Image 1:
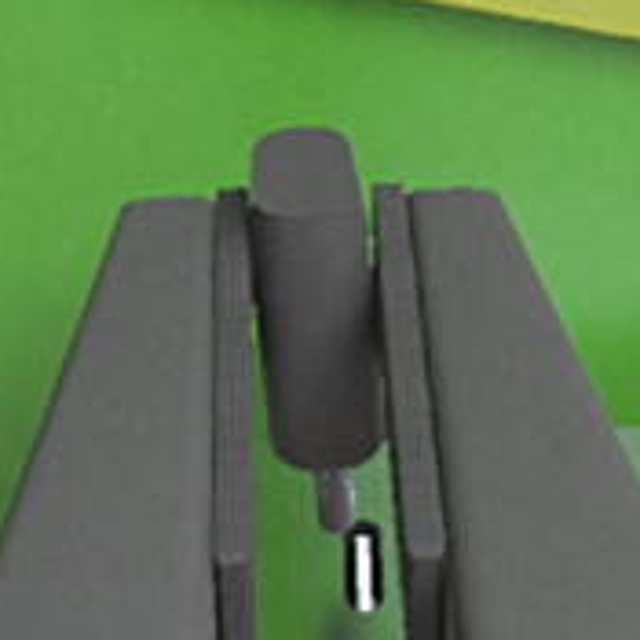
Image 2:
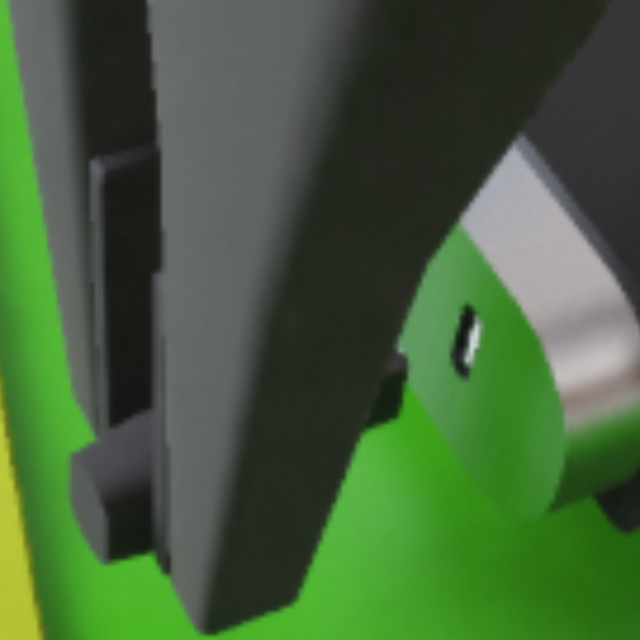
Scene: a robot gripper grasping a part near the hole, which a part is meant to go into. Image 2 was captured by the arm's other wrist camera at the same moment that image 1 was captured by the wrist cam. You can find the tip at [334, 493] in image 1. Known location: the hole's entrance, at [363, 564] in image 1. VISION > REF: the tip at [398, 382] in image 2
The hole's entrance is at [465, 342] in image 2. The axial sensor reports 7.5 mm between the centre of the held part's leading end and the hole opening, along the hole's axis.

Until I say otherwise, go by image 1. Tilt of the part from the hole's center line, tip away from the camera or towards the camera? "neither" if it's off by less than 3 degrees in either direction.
neither
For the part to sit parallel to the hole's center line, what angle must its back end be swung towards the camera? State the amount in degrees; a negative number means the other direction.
1.3
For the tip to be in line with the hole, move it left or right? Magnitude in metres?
0.002 m right
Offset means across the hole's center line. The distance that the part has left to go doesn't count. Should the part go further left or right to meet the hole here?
right
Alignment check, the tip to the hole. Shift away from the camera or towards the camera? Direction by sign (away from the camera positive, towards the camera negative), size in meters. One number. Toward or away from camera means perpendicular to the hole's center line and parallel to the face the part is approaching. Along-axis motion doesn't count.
0.001
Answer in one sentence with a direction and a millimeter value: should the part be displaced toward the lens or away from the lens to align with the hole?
It should be displaced 1 mm away from the lens.
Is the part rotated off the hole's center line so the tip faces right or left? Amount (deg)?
2.0 degrees right
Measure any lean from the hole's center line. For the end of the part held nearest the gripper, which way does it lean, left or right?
left
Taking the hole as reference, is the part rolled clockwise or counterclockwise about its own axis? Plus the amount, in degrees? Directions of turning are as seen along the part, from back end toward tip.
1.2 degrees counterclockwise
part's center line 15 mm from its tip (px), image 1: [317, 323]
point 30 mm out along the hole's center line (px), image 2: [134, 461]
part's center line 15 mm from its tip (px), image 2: [234, 449]
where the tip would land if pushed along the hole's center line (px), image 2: [478, 353]
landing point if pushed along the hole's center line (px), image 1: [339, 572]
